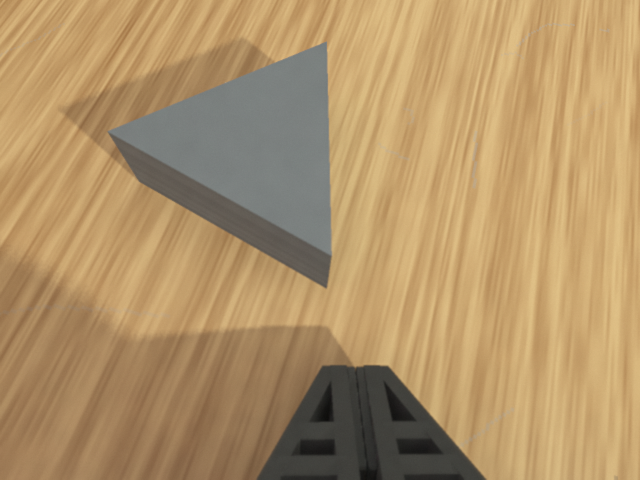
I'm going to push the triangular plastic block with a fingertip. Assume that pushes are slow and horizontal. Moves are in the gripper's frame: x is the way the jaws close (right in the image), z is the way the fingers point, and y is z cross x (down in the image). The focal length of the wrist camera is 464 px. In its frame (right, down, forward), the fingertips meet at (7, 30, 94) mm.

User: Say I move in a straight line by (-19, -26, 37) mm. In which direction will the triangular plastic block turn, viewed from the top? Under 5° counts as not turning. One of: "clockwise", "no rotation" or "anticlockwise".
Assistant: anticlockwise

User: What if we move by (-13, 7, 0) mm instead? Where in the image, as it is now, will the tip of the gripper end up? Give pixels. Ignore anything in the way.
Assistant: (290, 407)

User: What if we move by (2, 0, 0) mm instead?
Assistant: (360, 385)

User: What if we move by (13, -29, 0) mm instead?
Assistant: (438, 267)

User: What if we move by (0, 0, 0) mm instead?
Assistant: (353, 384)
